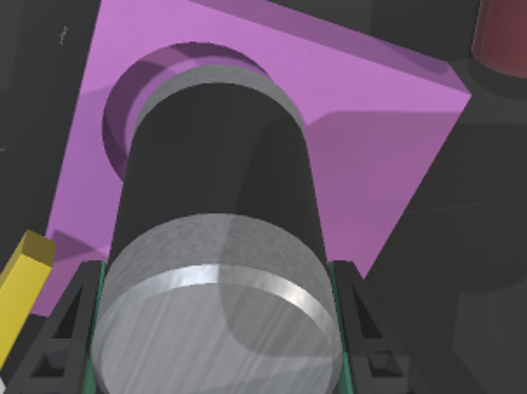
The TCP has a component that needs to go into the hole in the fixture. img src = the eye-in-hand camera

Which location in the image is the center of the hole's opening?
[195, 134]
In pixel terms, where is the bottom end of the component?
[218, 144]
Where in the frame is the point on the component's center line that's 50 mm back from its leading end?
[217, 263]
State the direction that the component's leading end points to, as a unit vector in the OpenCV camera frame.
[0.01, -0.65, 0.76]
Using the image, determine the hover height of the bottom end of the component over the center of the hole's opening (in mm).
4 mm
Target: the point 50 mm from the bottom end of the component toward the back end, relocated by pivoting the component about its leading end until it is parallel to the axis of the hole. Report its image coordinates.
[233, 262]
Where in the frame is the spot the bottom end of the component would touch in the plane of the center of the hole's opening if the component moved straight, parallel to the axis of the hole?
[218, 137]
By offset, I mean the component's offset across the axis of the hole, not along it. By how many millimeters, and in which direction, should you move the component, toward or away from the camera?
1 mm toward the camera
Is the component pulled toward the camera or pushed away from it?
pushed
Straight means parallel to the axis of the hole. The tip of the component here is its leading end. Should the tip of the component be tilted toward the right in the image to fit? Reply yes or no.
no
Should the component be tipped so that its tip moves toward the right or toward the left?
Its tip should move toward the left.
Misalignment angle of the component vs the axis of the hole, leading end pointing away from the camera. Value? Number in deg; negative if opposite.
0.0
